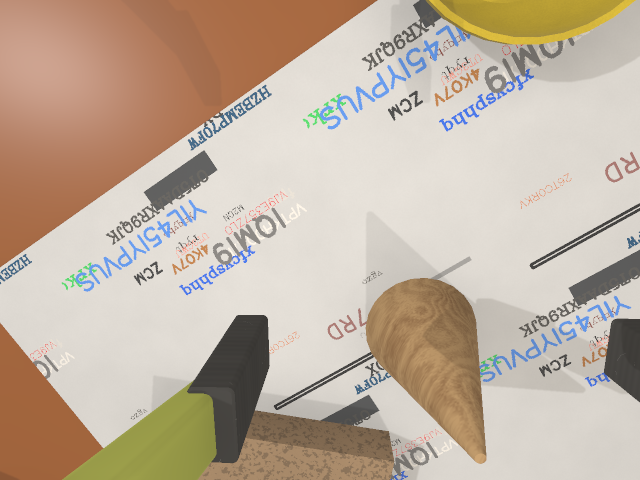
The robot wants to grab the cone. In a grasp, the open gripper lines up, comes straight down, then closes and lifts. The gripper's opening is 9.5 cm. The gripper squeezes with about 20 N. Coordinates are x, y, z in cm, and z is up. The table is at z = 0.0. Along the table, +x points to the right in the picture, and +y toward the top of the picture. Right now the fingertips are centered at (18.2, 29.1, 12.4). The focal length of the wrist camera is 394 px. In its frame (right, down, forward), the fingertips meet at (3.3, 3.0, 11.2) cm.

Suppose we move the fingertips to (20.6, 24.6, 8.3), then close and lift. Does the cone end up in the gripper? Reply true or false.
true

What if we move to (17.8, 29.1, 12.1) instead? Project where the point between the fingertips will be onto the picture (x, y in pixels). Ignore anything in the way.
(417, 340)

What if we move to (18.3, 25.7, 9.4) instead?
(411, 391)

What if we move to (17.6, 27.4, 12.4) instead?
(410, 398)

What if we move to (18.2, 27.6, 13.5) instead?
(441, 416)

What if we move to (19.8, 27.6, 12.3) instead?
(482, 391)

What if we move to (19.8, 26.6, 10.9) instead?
(467, 393)

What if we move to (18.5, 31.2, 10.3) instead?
(431, 254)

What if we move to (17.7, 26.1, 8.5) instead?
(394, 366)
